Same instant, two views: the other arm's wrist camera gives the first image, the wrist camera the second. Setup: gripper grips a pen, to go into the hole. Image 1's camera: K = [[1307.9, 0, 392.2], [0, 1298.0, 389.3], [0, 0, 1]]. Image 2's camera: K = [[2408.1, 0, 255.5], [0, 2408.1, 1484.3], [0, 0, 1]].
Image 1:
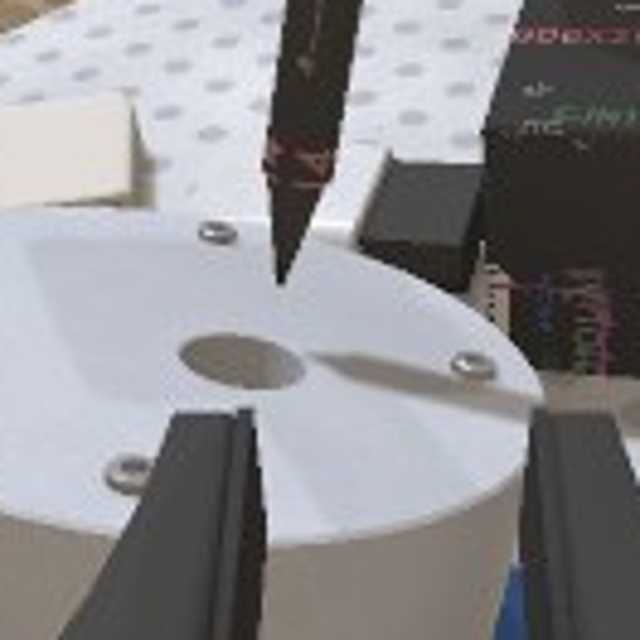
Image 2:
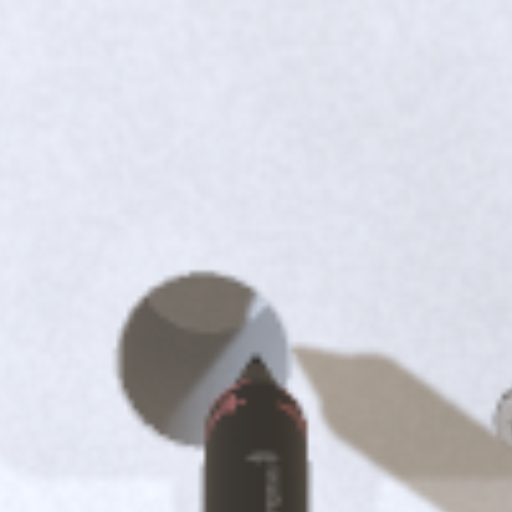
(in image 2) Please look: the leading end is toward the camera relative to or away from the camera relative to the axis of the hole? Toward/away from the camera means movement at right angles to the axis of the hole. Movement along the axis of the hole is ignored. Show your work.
Image 2: leading end at [256, 359], hole at [204, 364]
Image 1: leading end at [279, 285], hole at [244, 359]
Let g be the gap along the axis, d the offset away from image 2's camera, and s the offset to the right in image 2
s ≈ 3.8 mm
In image 2 it looks -0.5 mm out along the axis: 0.38 g + 0.92 d - 0.02 s = -0.5
In image 1 it looks 8.0 mm out along the axis: 0.91 g - 0.4 d + 0.14 s = 8.0
Solving: g = 6.8 mm, d = -3.3 mm
=> Toward
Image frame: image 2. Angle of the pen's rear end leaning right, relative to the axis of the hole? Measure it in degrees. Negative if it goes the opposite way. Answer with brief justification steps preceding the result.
Leading end at [256, 359]
20 mm back along its center line: [256, 486]
If it were straight, that would be at [256, 486]
The difference has a component of 0.0 px right
At about 14.98 px/mm, that's 0.0 / 14.98 = 0.0 mm
Its rear end leans asin(0.0 / 20) = 0° that way
=> 0
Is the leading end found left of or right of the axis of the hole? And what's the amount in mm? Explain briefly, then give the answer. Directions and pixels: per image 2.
Leading end at [256, 359], hole at [204, 364]
Gap along the axis ≈ 6.8 mm
Pushed straight in, it lands at [256, 321]
Its miss has a component of 50.6 px right
Scale that way ≈ 13.38 px/mm
Offset = 50.6 / 13.38 = 3.8 mm
=> Right, 3.8 mm
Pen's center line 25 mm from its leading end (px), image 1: [317, 42]
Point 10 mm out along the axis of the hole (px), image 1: [257, 268]
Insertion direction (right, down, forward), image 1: [-0.18, 0.89, 0.43]
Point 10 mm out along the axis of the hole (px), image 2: [202, 423]
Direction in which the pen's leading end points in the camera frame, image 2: [0.00, -0.74, 0.68]
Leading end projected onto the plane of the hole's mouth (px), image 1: [270, 345]
